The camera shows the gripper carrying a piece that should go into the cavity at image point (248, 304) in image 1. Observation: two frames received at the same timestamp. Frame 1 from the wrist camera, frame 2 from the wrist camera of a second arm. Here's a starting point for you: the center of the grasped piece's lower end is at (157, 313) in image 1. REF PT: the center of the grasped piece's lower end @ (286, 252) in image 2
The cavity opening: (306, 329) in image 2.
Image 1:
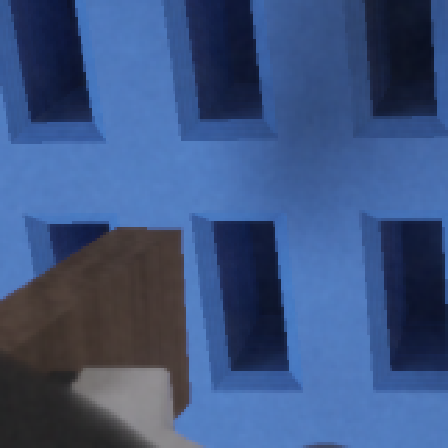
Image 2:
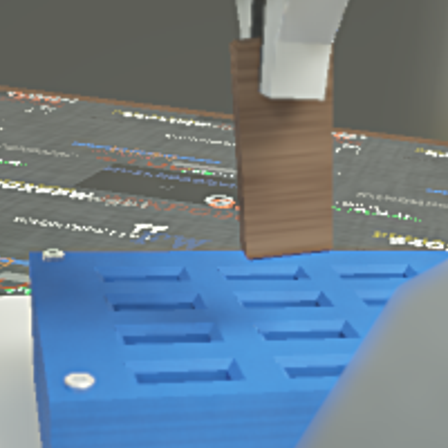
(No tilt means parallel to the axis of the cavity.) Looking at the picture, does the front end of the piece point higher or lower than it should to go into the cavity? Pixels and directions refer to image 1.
lower
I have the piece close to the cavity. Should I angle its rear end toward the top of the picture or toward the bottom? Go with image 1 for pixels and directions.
Bottom
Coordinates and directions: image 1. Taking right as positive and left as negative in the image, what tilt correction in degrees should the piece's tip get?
-2°
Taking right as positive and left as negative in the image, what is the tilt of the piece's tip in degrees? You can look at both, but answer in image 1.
2°
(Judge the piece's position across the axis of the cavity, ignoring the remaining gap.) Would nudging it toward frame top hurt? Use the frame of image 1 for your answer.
Yes
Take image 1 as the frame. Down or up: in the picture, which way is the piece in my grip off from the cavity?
up
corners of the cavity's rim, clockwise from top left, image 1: (208, 227), (270, 226), (286, 377), (226, 377)
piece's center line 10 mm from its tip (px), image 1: (119, 346)
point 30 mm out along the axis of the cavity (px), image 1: (171, 437)
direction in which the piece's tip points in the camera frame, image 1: [0.11, -0.28, 0.95]
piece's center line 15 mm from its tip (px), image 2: (284, 177)
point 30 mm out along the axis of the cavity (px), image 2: (320, 188)
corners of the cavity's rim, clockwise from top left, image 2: (261, 324), (341, 322), (351, 334), (269, 337)
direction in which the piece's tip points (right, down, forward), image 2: [0.03, 0.85, 0.52]
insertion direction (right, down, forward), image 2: [-0.08, 0.88, 0.46]
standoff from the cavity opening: 18.3 mm
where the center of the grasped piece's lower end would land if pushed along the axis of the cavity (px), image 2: (279, 337)
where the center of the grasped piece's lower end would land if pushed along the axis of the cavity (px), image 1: (206, 244)
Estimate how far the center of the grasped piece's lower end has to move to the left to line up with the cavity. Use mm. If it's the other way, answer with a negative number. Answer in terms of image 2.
-5.5
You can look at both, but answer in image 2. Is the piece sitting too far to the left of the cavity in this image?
Yes
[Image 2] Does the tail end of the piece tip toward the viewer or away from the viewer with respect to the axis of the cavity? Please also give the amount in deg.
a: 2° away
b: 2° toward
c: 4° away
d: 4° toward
d
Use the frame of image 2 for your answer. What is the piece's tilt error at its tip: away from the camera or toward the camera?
The tip is off by 4° away from the camera.
